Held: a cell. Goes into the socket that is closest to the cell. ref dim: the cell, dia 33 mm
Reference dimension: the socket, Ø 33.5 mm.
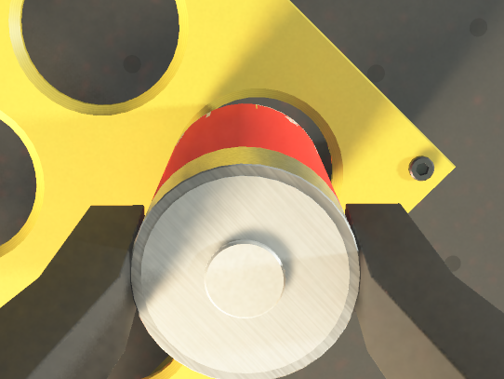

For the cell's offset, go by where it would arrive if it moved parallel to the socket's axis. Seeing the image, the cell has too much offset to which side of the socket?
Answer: The left
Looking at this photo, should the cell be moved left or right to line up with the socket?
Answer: It should be moved right.
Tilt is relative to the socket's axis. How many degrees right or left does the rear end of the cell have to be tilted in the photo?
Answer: 2° right.
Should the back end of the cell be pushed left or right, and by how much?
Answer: Right, 2°
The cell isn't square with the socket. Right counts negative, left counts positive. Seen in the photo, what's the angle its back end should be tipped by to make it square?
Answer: -2°
